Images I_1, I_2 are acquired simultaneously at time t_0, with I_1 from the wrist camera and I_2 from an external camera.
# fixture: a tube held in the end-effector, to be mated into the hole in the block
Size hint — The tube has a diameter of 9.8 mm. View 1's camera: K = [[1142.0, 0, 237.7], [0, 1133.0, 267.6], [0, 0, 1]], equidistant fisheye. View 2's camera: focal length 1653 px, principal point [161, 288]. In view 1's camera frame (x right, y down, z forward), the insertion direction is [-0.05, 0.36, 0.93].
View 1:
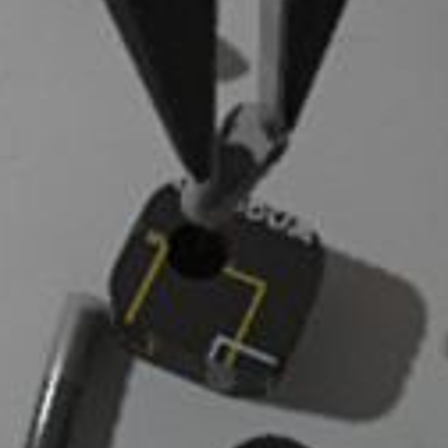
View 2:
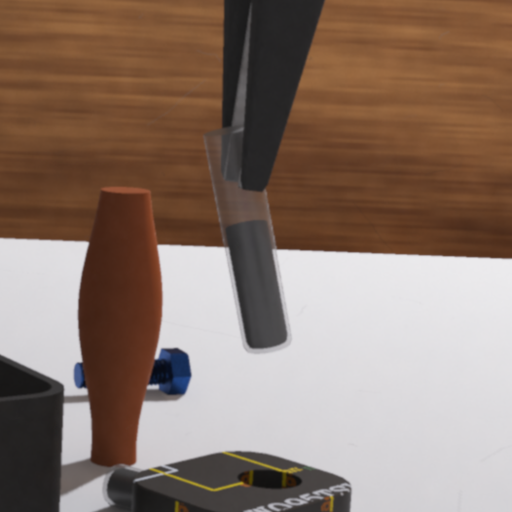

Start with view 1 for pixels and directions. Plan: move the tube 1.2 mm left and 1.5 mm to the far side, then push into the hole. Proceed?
No. Tilt the tube's top 8° left and 12° to the far side, pivoting on its leading end. Then make that move, and push it straight in.
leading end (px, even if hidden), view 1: [207, 201]
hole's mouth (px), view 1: [198, 250]
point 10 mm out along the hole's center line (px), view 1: [199, 230]
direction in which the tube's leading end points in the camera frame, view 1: [-0.18, 0.16, 0.97]
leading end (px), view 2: [268, 346]
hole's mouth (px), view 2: [269, 479]
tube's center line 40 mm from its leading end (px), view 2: [231, 147]
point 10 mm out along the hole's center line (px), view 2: [272, 430]
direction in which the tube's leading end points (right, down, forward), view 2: [0.19, 0.96, 0.22]
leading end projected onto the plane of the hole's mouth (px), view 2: [260, 479]
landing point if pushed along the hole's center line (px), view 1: [203, 257]
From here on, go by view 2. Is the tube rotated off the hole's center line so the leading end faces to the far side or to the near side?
far side
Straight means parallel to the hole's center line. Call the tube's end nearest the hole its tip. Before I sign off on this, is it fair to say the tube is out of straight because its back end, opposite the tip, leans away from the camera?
No
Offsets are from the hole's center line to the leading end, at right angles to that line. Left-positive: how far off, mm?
1.9 mm
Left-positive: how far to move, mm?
-1.9 mm
